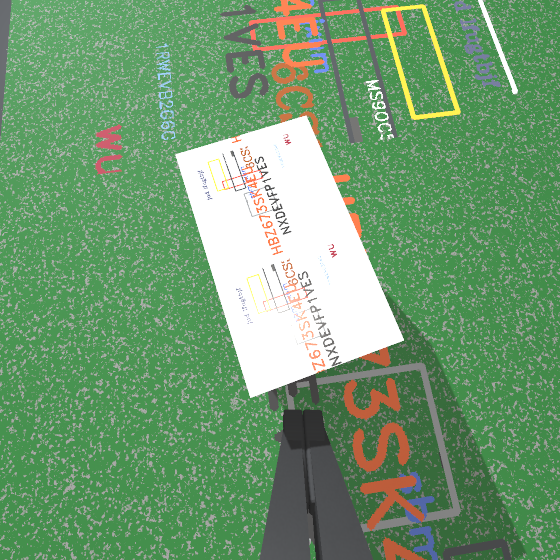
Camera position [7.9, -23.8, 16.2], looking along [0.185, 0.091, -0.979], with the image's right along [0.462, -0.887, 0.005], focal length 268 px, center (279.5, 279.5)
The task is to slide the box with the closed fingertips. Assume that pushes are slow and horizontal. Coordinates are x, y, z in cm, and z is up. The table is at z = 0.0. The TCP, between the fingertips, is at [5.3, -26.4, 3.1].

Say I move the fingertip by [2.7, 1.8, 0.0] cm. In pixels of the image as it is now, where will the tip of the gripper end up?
[293, 342]

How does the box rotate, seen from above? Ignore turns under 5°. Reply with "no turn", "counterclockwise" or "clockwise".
no turn

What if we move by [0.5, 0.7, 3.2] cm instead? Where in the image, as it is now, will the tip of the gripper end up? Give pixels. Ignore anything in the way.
[297, 416]

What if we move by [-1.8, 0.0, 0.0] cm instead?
[284, 454]
